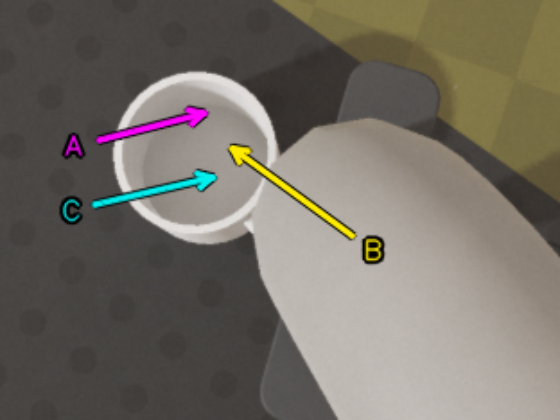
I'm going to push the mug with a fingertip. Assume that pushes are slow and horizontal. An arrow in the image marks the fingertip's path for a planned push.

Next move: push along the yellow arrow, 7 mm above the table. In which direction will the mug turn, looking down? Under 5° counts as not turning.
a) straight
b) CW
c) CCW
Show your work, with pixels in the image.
The push goes from [352, 235] to [232, 148].
In the image, it goes mostly left.
The center of mass is at [212, 172]. Projected to the push's height, it's at [216, 177].
The push's line passes above the center of mass.
Pushing left, above the center of mass, turns it counterclockwise.
Answer: c
